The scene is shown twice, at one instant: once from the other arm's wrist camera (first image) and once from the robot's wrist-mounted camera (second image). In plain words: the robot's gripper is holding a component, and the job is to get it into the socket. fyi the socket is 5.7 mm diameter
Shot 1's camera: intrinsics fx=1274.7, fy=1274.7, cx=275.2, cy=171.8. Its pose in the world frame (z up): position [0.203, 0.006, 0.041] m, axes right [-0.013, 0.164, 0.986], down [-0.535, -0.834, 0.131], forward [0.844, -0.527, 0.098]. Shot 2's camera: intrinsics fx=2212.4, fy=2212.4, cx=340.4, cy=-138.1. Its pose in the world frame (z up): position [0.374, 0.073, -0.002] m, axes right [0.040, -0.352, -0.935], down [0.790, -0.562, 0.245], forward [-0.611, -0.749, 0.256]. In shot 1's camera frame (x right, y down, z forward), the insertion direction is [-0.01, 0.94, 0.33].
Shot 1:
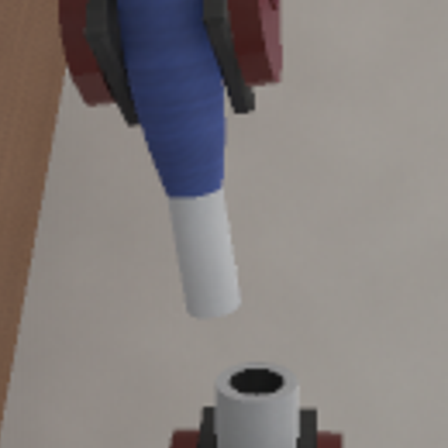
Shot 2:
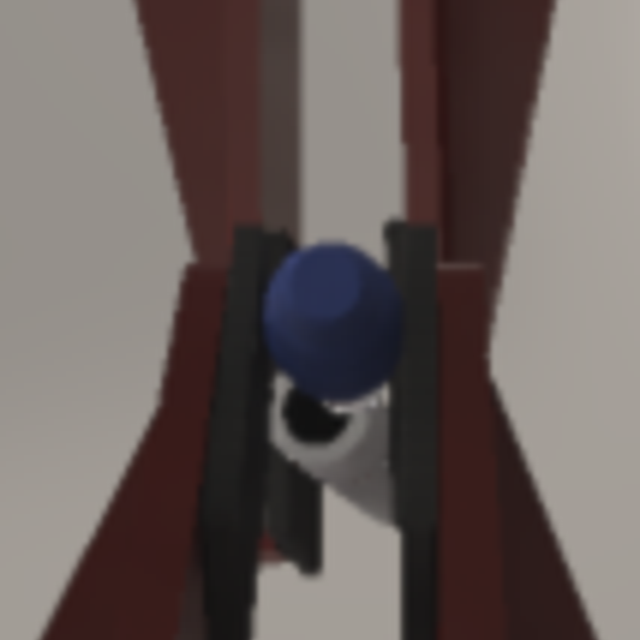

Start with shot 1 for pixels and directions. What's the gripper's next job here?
Tilt the component's rear end 8° right and 5° towards the camera, pivoting on its tip. Move the component 4.3 mm right. Then push it straight in.
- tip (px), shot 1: (214, 308)
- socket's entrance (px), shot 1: (257, 381)
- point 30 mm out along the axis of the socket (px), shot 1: (258, 100)
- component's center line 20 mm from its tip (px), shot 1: (182, 114)
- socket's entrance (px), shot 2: (316, 409)
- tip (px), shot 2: (349, 377)
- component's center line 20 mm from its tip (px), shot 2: (340, 340)
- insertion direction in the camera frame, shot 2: [0.19, 0.40, 0.90]
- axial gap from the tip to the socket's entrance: 8.5 mm
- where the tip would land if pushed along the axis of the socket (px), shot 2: (370, 397)
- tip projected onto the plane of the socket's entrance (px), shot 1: (214, 383)
